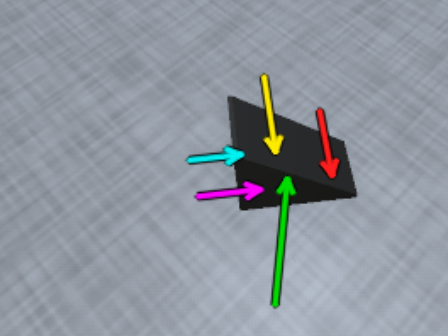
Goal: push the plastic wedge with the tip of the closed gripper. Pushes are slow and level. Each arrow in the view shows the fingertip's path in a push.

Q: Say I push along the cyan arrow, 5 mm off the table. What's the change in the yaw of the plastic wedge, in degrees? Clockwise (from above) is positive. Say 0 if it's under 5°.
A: 20
